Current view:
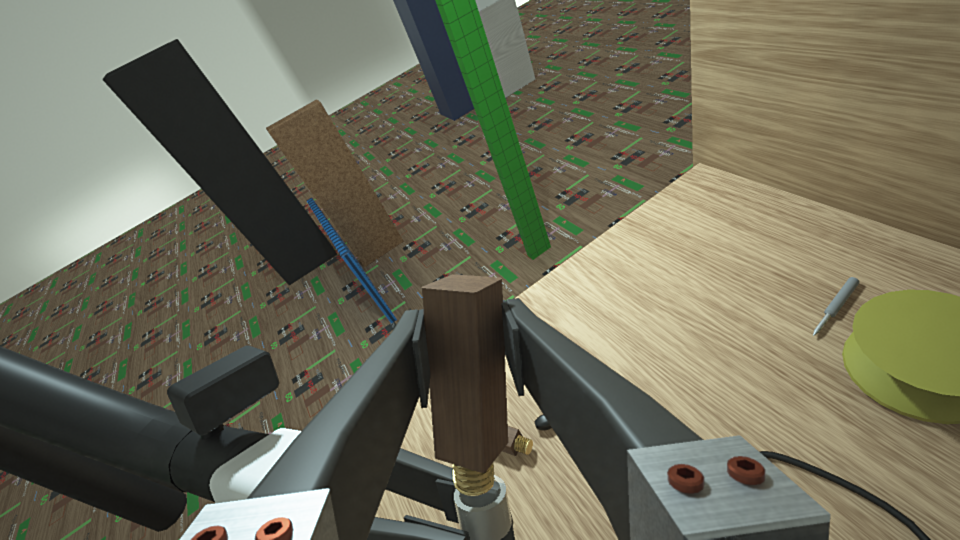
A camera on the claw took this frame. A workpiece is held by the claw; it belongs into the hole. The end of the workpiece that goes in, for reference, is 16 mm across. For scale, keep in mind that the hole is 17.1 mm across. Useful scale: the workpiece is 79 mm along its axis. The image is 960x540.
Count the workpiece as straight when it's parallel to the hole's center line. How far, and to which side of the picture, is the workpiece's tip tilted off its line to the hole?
7° to the left
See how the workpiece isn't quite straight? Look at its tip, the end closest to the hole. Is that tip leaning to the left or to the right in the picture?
Left
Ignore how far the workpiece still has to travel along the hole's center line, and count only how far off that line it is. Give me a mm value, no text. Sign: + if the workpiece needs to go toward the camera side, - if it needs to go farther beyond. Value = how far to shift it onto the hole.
-6.9
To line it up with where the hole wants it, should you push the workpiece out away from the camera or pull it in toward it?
Push out
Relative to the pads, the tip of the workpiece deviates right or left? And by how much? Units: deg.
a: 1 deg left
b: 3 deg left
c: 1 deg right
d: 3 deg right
b
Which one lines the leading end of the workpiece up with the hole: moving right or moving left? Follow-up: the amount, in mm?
1.5 mm right
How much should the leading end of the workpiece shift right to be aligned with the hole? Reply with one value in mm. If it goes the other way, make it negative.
1.5
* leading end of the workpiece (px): (474, 482)
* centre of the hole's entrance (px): (479, 491)
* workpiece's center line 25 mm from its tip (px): (470, 423)
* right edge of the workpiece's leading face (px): (492, 480)
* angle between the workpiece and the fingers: 89 deg
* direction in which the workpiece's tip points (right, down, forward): [0.05, 0.98, 0.21]
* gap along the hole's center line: 10.0 mm
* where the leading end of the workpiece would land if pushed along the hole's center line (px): (478, 504)
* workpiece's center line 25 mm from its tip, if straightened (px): (463, 425)
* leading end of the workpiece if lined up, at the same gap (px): (475, 470)
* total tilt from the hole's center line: 7 deg
